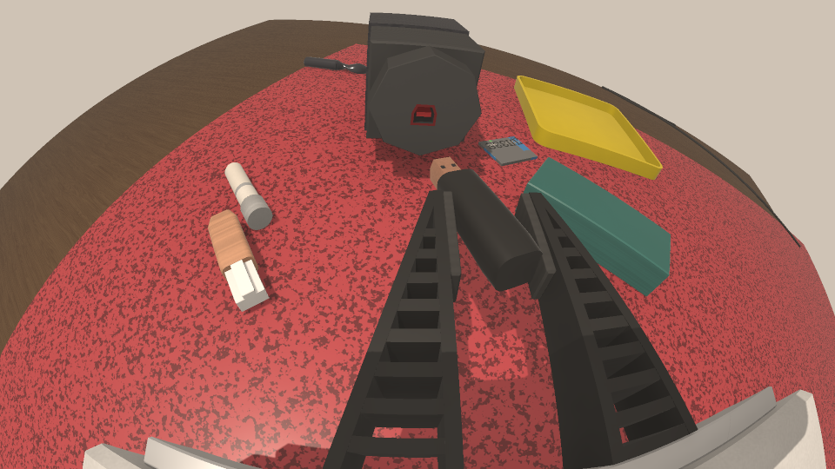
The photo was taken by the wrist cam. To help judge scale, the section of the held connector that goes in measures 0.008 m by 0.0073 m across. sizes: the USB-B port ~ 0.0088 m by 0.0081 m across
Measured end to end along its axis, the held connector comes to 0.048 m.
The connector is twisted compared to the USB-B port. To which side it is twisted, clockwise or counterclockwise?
Counterclockwise
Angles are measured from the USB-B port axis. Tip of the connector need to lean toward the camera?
Yes
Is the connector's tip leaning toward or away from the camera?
It's leaning away from the camera.
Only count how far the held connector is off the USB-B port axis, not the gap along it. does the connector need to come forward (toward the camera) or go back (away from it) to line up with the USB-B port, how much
back, 2.1 mm
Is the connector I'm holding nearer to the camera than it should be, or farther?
It's nearer than it should be.
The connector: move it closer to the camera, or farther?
Farther
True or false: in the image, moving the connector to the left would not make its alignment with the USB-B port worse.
True
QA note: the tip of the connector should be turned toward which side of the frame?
Right
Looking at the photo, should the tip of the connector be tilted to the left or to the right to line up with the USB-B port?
To the right.
